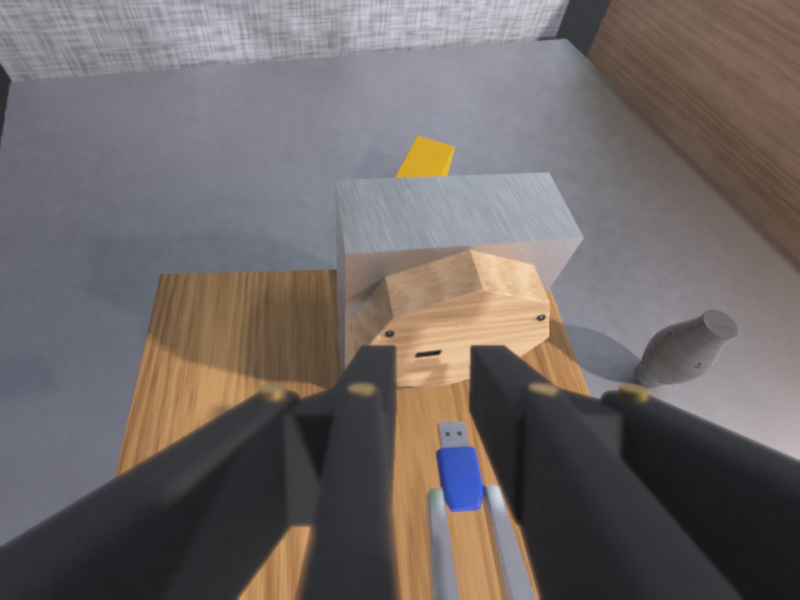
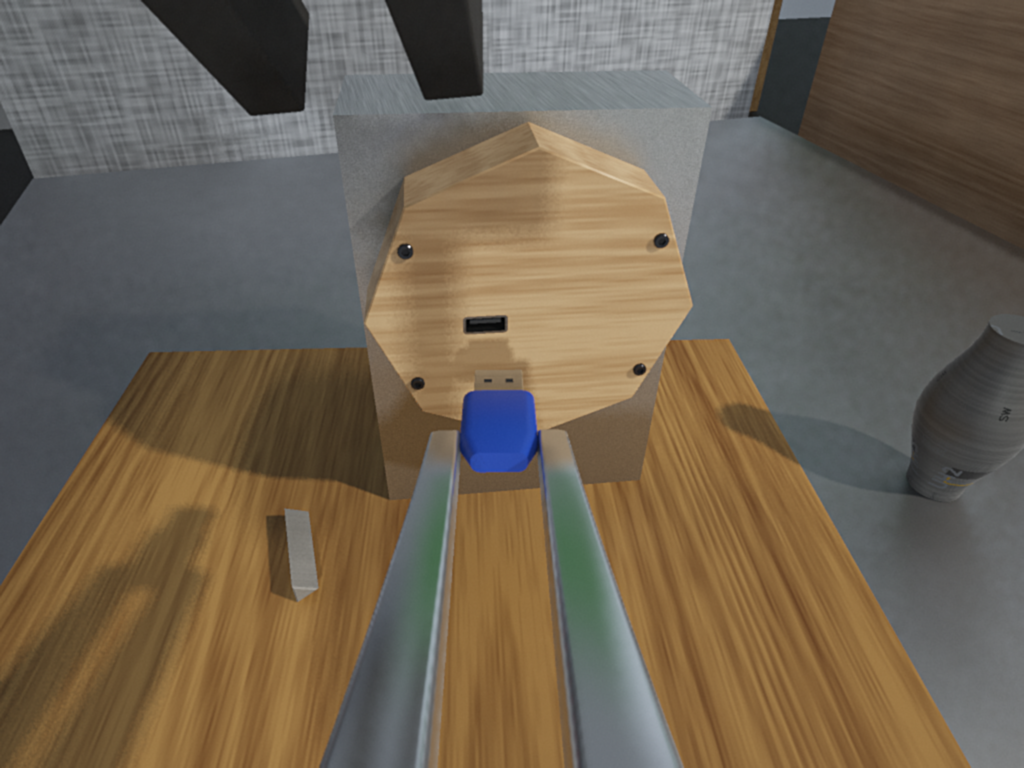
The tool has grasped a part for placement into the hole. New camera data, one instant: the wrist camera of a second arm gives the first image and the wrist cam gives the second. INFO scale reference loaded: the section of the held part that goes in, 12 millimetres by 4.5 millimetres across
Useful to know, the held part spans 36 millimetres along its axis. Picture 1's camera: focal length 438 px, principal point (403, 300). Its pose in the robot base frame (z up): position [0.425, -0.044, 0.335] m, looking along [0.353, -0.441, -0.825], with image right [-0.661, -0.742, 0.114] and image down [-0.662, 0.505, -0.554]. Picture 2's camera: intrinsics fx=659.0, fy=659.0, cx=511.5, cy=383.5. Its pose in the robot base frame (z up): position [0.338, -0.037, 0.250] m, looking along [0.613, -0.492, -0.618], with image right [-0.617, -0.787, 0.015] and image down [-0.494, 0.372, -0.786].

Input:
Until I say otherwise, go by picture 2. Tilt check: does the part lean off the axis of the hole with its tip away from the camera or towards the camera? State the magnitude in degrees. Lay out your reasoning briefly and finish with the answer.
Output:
If it were straight, the part would be seen about 38° from end-on
It's seen about 30° from end-on
Its rear end leans 38 - 30 = 8° towards the camera, so its tip points away from the camera
Final answer: away, 8°
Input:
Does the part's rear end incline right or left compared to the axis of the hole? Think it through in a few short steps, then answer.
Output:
Tip at (498, 377)
30 mm back along its center line: (499, 446)
If it were straight, that would be at (512, 459)
The difference has a component of 11.4 px left
At about 4.59 px/mm, that's 11.4 / 4.59 = 2.5 mm
Its rear end leans asin(2.5 / 30) = 5° that way, so its tip points right
Final answer: left
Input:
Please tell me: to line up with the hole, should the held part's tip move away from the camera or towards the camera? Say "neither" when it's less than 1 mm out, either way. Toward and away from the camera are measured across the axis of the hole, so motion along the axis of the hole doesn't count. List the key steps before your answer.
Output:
Picture 2: tip at (498, 377), hole at (485, 324)
Picture 1: tip at (450, 423), hole at (428, 353)
Let g be the gap along the axis, d the offset away from picture 2's camera, and s the offset to the right in picture 2
s ≈ 1.1 mm
In picture 2 it looks 13.6 mm out along the axis: 0.55 g + 0.84 d = 13.6
In picture 1 it looks 32.4 mm out along the axis: 0.91 g + 0.41 d + 0.05 s = 32.4
Solving: g = 40.1 mm, d = -10.0 mm
Final answer: away
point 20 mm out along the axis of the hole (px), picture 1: (436, 390)
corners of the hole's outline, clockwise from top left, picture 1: (417, 352), (440, 350), (439, 354), (415, 357)
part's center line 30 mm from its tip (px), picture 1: (462, 493)
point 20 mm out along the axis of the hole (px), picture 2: (491, 362)
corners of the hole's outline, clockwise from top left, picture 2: (465, 319), (505, 316), (505, 330), (465, 332)
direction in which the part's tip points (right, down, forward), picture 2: [-0.02, -0.51, 0.86]
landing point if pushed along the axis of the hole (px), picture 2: (484, 296)
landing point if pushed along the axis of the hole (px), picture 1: (431, 344)
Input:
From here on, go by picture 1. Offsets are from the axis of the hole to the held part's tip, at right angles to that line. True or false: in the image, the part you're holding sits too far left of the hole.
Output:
False
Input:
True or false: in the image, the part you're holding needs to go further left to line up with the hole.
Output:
True
